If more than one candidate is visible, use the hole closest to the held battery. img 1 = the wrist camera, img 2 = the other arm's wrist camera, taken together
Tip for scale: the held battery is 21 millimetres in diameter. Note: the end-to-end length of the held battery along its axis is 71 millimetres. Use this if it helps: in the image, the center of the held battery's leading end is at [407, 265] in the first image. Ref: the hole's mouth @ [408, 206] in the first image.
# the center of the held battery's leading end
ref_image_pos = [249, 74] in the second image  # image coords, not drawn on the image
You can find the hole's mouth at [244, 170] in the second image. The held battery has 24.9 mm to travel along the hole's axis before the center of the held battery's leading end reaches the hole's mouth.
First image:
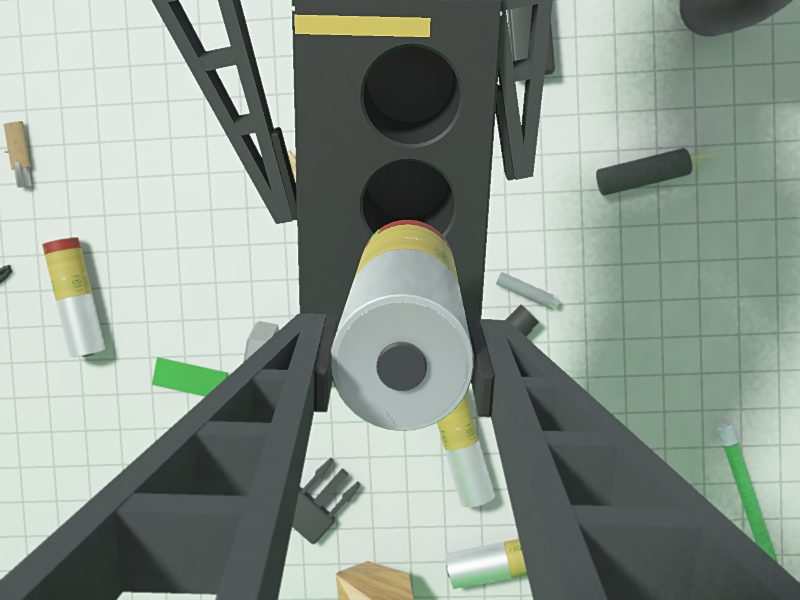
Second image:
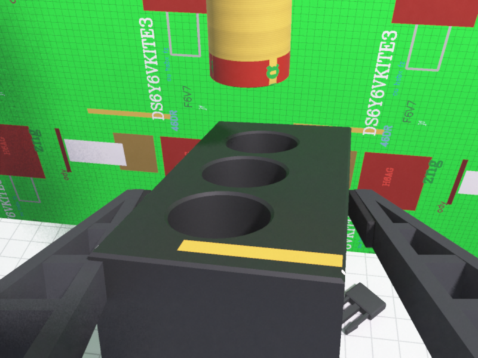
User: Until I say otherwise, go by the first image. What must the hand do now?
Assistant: Swing the held battery's rear end 9° away from the camera, pivoting on its leading end. Move the held battery 1 mm right and 6 mm towards the camera. Then guide it straight in.
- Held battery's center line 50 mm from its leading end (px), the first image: [404, 326]
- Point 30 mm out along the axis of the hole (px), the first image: [410, 248]
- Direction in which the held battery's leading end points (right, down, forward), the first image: [0.02, -0.24, 0.97]
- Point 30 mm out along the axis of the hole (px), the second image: [243, 58]
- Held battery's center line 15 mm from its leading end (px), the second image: [249, 16]
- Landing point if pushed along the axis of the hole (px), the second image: [249, 163]
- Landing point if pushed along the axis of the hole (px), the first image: [406, 229]
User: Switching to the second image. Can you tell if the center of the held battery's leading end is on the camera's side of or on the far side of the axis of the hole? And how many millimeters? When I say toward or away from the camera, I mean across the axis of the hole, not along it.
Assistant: Far side, 6 mm
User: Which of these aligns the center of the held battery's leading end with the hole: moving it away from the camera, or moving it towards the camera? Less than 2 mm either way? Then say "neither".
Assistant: Towards
